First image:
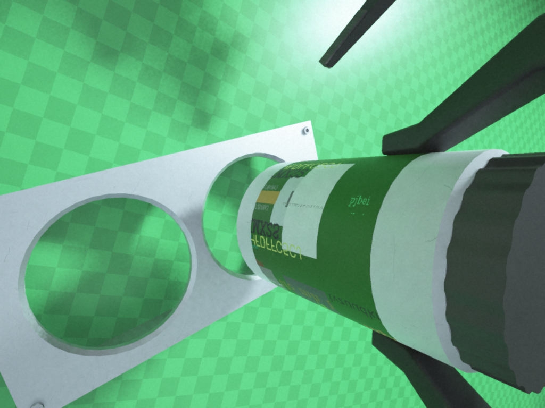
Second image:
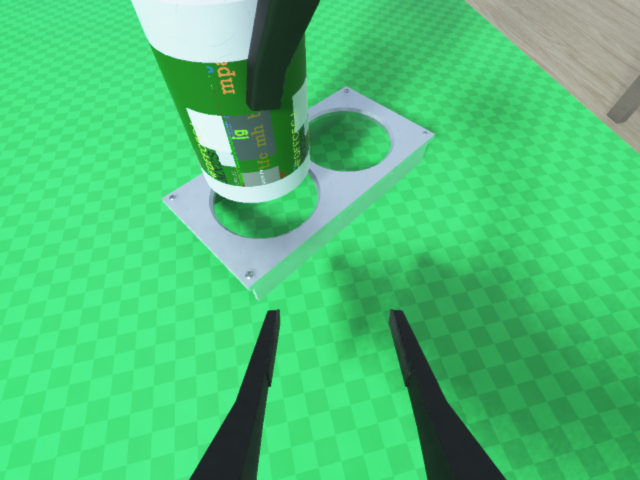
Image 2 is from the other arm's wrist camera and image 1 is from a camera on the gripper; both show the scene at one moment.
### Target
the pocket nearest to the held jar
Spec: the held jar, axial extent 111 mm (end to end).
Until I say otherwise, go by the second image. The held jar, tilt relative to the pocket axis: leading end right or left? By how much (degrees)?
0 degrees
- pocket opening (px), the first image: x=261, y=216
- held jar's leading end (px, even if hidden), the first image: x=288, y=222
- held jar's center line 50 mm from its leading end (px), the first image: x=363, y=236
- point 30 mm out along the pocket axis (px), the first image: x=293, y=222
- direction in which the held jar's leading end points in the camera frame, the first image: [-0.57, -0.06, 0.82]
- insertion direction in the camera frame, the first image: [-0.57, -0.06, 0.82]
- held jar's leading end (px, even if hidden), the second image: x=258, y=164
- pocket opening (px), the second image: x=265, y=192
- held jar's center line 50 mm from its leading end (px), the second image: x=241, y=87
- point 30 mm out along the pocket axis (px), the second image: x=258, y=159
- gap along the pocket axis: 25 mm
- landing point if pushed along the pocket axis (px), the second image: x=264, y=192
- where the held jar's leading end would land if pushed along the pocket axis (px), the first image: x=262, y=217
